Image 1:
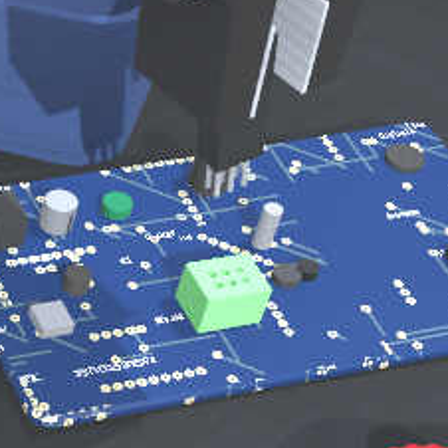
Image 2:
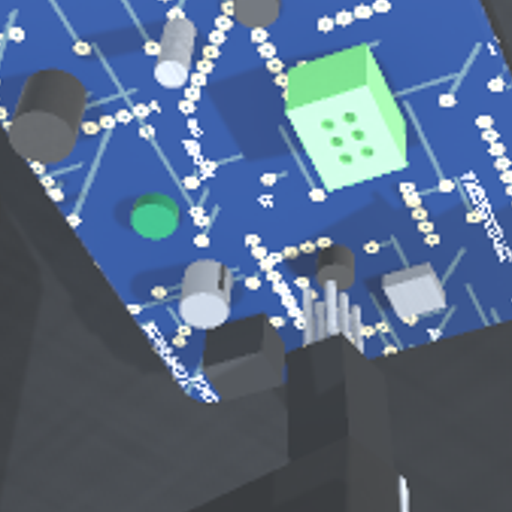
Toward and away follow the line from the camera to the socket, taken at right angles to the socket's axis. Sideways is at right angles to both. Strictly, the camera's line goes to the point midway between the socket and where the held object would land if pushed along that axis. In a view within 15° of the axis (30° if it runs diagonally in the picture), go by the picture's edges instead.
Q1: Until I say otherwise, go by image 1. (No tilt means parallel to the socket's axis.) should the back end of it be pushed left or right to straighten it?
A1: right
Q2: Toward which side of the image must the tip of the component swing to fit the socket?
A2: Left
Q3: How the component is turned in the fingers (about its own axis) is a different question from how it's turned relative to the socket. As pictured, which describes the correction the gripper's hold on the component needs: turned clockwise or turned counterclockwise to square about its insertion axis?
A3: It needs to be turned counterclockwise.
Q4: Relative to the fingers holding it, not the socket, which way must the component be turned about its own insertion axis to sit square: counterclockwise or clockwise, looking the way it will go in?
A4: Counterclockwise
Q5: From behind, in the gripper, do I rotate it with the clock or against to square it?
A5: against
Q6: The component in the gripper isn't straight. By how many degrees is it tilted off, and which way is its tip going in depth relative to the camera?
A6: 6°, tip away from the camera
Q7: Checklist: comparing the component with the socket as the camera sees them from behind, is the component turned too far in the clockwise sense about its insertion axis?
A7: No
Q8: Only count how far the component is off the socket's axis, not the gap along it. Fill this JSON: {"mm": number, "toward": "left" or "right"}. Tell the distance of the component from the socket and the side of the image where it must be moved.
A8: {"mm": 5.4, "toward": "right"}
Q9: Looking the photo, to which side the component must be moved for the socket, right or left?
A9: Right
